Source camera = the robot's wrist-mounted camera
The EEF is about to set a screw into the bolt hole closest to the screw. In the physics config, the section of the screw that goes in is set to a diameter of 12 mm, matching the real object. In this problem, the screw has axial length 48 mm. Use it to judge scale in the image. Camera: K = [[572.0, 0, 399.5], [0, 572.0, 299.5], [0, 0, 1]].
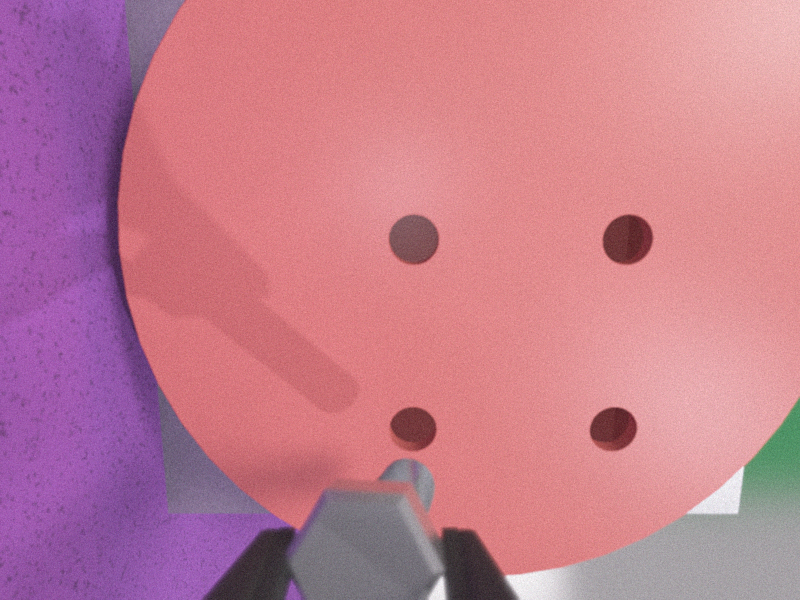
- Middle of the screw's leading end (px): [408, 485]
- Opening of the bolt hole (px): [412, 429]
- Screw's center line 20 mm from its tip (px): [393, 510]
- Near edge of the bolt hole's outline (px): [412, 406]
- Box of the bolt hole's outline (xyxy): [389, 407, 436, 451]
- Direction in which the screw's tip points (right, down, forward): [0.14, 0.10, 0.98]
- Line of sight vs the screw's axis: 14 degrees
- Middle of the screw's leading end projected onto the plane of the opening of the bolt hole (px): [406, 433]
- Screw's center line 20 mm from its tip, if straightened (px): [409, 543]
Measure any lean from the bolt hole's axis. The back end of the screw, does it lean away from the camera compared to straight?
No
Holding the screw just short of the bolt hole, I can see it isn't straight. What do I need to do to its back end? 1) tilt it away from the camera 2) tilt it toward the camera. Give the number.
1
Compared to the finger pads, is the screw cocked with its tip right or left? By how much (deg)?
8 degrees right
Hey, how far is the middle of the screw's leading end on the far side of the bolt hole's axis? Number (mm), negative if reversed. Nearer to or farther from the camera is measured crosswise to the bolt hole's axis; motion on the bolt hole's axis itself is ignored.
1.2
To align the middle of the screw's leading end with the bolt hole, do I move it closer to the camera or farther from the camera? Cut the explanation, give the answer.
Closer
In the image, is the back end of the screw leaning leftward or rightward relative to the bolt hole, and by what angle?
Leftward, 7°
